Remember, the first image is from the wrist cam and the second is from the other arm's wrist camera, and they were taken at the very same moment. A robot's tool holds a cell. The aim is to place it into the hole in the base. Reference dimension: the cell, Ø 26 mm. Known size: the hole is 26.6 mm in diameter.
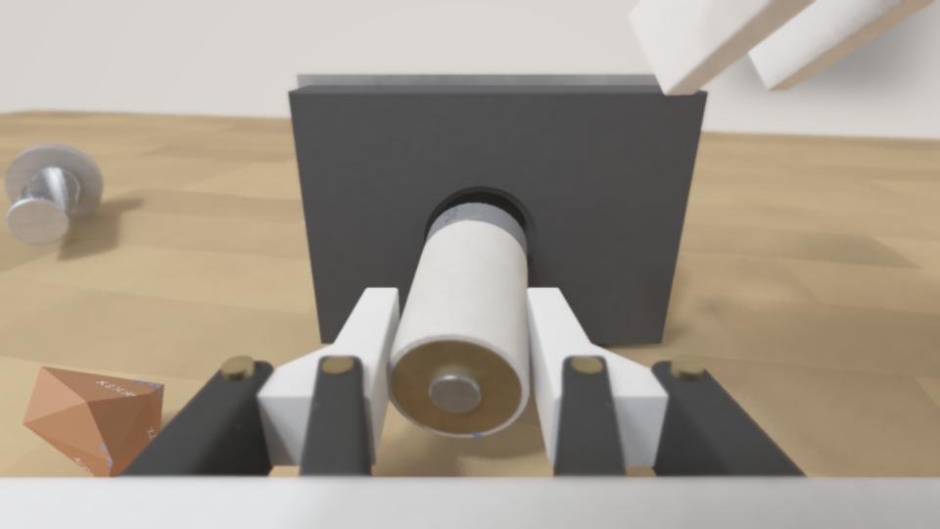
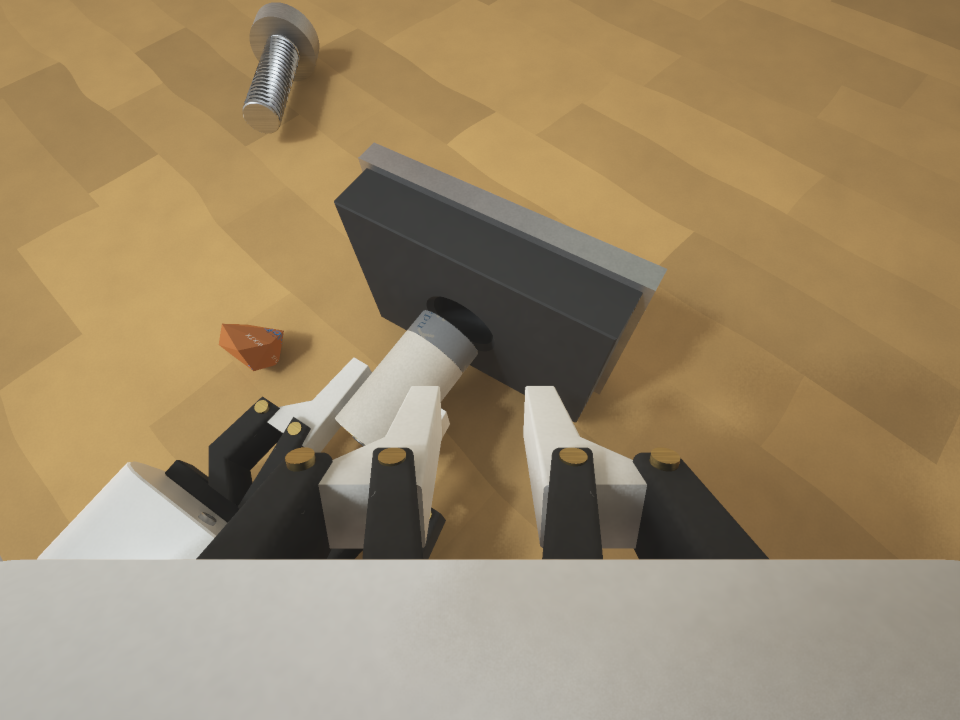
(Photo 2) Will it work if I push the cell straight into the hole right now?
Not yet. Tilt the cell's back end 2 degrees right and 10 degrees closer to the camera, pivoting on its tip. Shift the cell 1 mm right. Then guide it straight in.

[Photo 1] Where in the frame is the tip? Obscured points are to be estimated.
(476, 247)

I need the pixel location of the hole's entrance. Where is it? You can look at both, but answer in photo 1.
(480, 241)

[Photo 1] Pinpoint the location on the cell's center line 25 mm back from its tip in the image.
(468, 305)

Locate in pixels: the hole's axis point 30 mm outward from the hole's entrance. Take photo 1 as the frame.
(485, 292)

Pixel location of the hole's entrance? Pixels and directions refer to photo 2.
(460, 325)

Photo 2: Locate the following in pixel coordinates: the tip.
(450, 332)

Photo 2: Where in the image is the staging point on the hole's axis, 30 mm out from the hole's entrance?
(414, 387)

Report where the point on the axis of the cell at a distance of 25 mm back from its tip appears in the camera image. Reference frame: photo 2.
(408, 385)

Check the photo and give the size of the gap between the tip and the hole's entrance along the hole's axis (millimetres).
5

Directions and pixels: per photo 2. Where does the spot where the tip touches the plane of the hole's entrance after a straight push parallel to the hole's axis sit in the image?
(457, 323)

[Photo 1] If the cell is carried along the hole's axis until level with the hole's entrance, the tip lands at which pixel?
(476, 241)

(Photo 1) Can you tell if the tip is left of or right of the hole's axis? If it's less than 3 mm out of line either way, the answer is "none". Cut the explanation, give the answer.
none

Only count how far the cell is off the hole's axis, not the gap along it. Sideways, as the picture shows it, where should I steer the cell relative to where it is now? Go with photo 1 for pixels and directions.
Further right

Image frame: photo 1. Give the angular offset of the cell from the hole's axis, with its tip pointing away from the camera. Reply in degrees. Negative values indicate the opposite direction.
-8

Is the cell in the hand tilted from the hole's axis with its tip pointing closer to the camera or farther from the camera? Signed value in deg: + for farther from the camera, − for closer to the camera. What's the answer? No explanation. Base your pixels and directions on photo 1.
-8
